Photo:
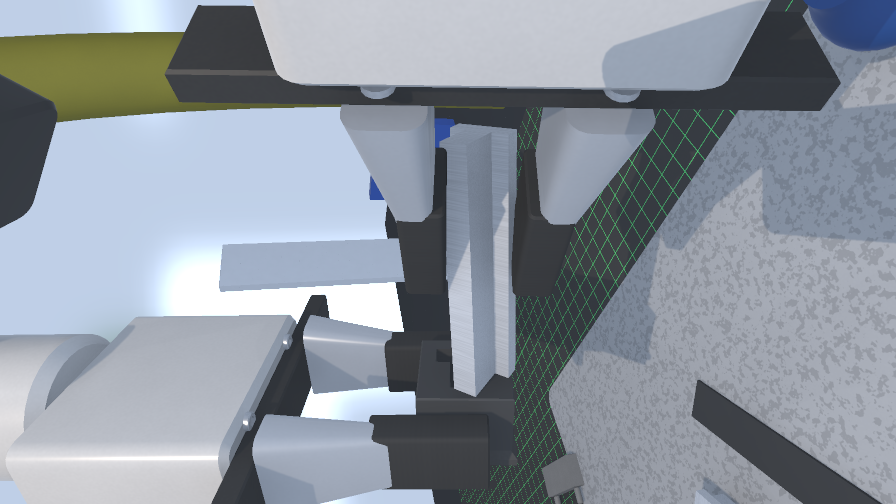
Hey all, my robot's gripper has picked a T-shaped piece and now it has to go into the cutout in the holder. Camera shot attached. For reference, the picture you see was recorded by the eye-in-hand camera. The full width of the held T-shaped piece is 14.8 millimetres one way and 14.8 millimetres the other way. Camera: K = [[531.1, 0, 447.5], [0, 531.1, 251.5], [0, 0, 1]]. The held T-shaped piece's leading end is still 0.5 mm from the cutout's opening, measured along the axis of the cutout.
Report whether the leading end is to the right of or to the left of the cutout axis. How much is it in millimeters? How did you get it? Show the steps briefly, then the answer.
Leading end at (478, 376), cutout at (464, 367)
Gap along the axis ≈ 0.5 mm
Pushed straight in, it lands at (478, 377)
Its miss has a component of 14.1 px to the right
Scale that way ≈ 3.61 px/mm
Offset = 14.1 / 3.61 = 3.9 mm
Answer: 3.9 mm right
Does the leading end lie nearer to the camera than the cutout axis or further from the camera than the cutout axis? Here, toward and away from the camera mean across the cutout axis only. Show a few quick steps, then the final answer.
Leading end at (478, 376), cutout at (464, 367)
Gap along the axis ≈ 0.5 mm
Pushed straight in, it lands at (478, 377)
Its miss has a component of 10.0 px nearer to the camera
Scale that way ≈ 2.36 px/mm
Offset = 10.0 / 2.36 = 4.2 mm
Answer: Nearer
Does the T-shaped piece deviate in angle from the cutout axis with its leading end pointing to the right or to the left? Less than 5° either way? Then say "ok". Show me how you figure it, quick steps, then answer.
Leading end at (478, 376)
50 mm back along its center line: (473, 206)
If it were straight, that would be at (482, 205)
The difference has a component of 9.3 px to the left
At about 4.35 px/mm, that's 9.3 / 4.35 = 2.1 mm
Its rear end leans asin(2.1 / 50) = 2° that way, so its leading end points to the right
Answer: ok
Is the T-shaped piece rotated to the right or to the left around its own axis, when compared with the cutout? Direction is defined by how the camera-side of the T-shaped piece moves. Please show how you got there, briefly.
Across its leading end, its midline runs from (455, 367) to (502, 385)
Matched to the cutout, that would run from (451, 377) to (505, 375)
So it's rolled about 31° to the left
Answer: Left
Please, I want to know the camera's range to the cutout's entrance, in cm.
15.3 cm
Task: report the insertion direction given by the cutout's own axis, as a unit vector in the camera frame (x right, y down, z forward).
[0.01, 0.89, 0.45]
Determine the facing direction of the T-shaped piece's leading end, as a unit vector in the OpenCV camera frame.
[0.05, 0.89, 0.46]
